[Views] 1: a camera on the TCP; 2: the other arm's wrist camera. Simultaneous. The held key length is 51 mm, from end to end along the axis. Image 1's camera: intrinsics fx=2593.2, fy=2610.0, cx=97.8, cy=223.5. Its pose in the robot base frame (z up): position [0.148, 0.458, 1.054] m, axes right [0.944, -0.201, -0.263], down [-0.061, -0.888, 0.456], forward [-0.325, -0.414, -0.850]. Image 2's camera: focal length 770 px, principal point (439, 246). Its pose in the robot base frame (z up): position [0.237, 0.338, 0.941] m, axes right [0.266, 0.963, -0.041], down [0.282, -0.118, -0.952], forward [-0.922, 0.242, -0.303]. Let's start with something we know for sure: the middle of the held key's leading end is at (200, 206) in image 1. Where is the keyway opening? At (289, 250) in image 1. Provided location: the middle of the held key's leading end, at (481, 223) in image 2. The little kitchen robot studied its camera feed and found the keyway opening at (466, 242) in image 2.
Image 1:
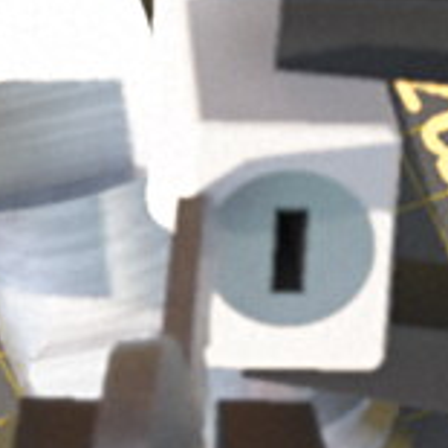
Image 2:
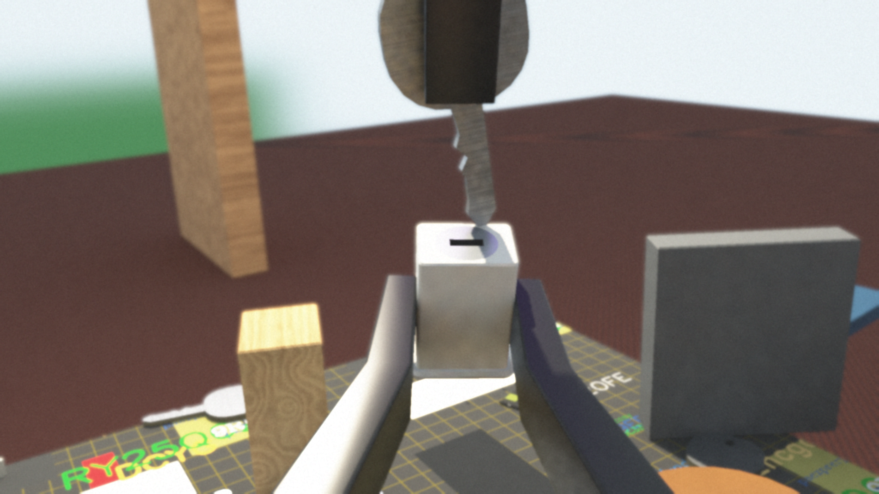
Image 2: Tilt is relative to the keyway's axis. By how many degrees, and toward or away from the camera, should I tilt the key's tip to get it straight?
4.0 degrees, away from the camera.

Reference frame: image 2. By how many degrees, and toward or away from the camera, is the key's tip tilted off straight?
4.0 degrees, toward the camera.

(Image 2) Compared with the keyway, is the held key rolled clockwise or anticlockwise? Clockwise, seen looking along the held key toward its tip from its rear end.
Anticlockwise

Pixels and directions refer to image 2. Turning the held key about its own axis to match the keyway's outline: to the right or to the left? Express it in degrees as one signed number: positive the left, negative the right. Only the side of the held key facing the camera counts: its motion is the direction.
11.3

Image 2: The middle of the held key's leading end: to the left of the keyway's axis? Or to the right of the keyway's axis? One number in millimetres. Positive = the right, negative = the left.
3

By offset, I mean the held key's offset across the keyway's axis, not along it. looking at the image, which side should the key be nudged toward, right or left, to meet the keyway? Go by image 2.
left

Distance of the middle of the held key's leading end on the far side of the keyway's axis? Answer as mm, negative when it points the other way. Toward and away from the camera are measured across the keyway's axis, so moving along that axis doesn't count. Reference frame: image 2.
7

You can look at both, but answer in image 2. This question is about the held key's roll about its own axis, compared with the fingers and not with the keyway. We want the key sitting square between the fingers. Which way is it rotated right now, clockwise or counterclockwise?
Right now it's rotated counterclockwise, by 11.8°.
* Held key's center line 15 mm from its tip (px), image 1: (187, 339)
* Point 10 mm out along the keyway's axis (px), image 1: (301, 315)
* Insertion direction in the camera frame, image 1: [-0.01, -0.42, 0.91]
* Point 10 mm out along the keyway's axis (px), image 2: (469, 197)
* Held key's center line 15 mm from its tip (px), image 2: (471, 153)
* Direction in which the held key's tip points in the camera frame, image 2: [0.15, 0.87, 0.47]
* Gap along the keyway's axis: 0 mm
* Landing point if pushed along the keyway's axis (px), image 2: (481, 225)
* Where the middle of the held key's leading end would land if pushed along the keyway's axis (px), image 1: (199, 204)
